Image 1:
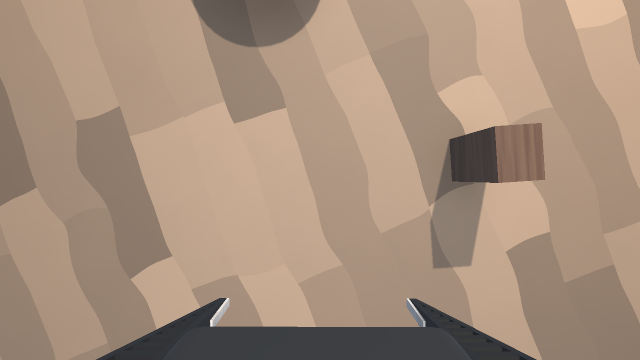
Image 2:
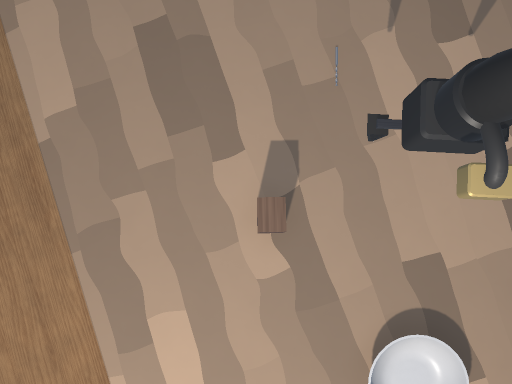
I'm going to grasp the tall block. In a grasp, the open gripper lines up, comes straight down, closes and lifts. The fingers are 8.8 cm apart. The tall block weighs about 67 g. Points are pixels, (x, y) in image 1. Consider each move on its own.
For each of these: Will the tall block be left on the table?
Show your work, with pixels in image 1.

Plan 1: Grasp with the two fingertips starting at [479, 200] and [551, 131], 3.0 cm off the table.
Way in: clear.
The fingers overlap it by 5.0 cm from their tips.
They meet a corner or a slope.
That's too steep for friction to hold.
Answer: Yes

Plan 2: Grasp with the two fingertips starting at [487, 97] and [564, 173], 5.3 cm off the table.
Way in: clear.
The fingers overlap it by 2.8 cm from their tips.
They meet a corner or a slope.
That's too steep for friction to hold.
Answer: Yes

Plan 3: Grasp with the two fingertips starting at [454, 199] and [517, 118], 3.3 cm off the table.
Way in: clear.
The fingers overlap it by 4.7 cm from their tips.
Width at the pads: 5.2 cm
Once gripped, the pads press on it head-on.
Weight: about 67 g
Center of mass: [490, 156], 0.2 cm horizontally from the middle of where it's gripped
The pads can hold that.
Answer: No
